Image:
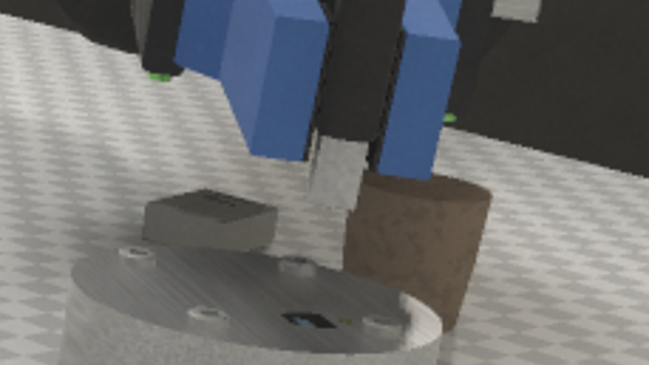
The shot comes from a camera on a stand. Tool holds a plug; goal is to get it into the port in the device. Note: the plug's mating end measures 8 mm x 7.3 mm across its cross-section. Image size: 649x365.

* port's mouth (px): [307, 320]
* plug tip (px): [329, 201]
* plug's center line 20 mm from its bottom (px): [353, 83]
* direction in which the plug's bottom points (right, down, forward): [-0.11, 0.93, 0.36]
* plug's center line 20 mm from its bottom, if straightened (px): [349, 81]
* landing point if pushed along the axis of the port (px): [309, 316]

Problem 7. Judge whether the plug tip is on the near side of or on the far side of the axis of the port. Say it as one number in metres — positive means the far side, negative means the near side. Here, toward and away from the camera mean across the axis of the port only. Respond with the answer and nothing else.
0.003

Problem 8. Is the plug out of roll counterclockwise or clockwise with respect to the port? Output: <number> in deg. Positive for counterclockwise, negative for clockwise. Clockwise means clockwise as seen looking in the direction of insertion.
-16

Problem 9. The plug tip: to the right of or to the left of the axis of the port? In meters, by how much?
0.000 m
